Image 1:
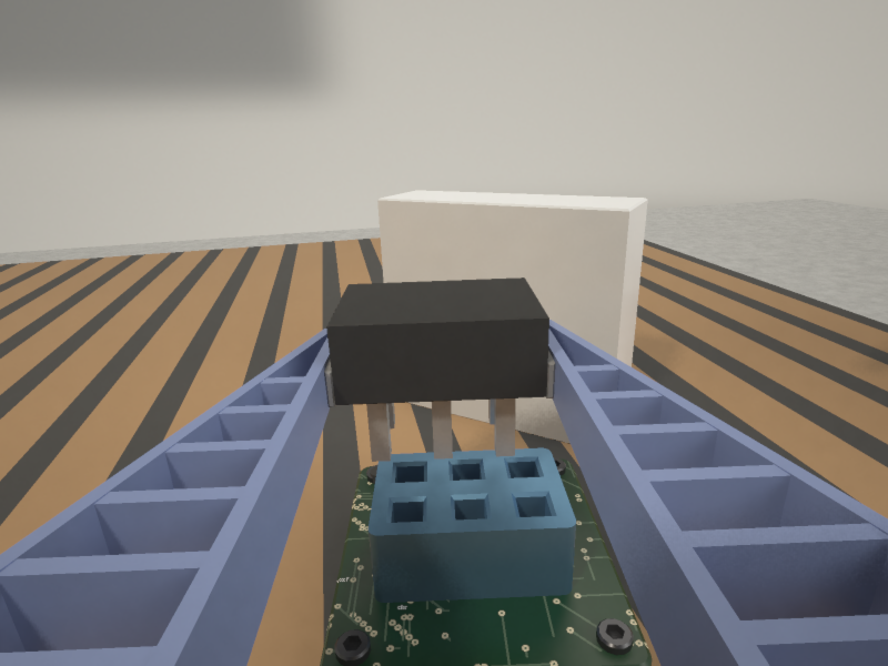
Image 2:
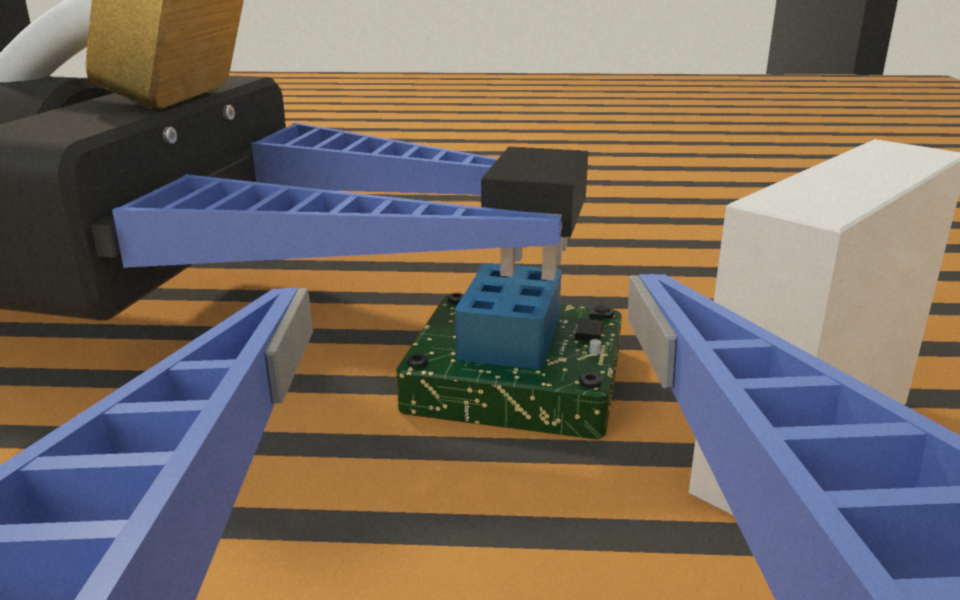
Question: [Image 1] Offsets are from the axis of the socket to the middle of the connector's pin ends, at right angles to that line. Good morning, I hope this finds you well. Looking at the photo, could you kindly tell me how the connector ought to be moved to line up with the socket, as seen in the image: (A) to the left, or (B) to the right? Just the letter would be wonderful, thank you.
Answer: B
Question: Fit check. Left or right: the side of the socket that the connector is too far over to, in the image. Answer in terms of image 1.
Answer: Left
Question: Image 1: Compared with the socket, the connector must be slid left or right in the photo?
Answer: Right
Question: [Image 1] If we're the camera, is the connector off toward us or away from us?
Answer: away from us
